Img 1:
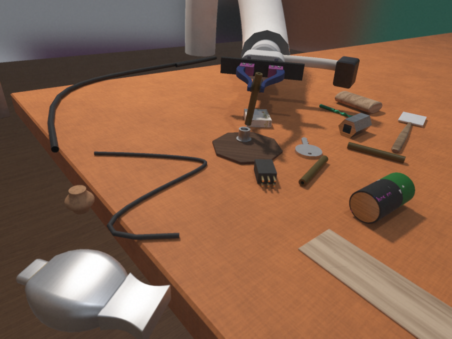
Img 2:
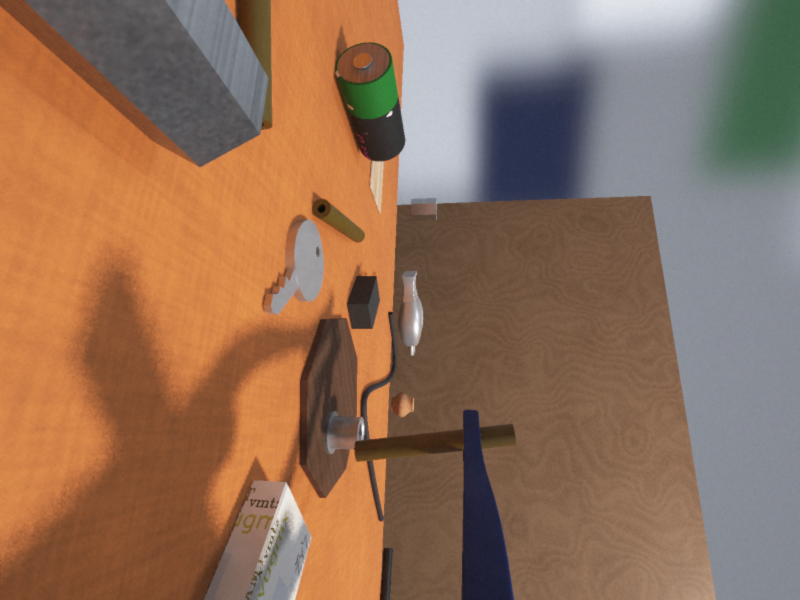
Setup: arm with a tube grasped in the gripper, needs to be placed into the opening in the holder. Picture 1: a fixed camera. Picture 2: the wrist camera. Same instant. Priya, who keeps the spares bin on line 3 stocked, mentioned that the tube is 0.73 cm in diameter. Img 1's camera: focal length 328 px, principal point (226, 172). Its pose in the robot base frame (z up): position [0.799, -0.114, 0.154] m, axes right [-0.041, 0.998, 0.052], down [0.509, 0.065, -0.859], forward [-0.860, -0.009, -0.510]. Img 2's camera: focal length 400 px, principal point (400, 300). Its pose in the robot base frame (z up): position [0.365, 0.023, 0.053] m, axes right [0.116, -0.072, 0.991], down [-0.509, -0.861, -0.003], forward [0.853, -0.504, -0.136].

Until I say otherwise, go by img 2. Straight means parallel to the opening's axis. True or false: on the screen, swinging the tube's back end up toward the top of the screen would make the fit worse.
True
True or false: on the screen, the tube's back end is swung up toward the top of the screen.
True
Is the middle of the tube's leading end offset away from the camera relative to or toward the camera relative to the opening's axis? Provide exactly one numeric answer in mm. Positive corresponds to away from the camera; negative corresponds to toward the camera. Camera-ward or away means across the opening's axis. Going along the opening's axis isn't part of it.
-9.8
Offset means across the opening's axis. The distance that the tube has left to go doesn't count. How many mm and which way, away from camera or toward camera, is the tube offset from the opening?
9.8 mm toward the camera.
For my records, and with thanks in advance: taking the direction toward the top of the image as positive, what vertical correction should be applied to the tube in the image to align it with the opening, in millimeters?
+6.5 mm
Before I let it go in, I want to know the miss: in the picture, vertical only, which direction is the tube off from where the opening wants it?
Down
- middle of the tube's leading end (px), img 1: (247, 124)
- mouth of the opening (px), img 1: (244, 128)
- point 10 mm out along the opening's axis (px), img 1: (245, 120)
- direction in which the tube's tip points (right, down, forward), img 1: [-0.16, 0.80, 0.58]
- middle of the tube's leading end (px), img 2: (356, 451)
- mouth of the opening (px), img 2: (361, 433)
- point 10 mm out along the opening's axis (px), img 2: (385, 434)
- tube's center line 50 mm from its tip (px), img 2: (494, 436)
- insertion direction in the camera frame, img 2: [-0.99, 0.00, 0.14]
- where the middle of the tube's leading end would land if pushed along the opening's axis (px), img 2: (353, 451)
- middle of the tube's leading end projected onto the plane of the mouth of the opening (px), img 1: (247, 125)
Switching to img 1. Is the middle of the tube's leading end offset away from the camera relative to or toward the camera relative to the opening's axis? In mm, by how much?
away, 11.4 mm
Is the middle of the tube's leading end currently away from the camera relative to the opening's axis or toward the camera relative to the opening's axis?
away
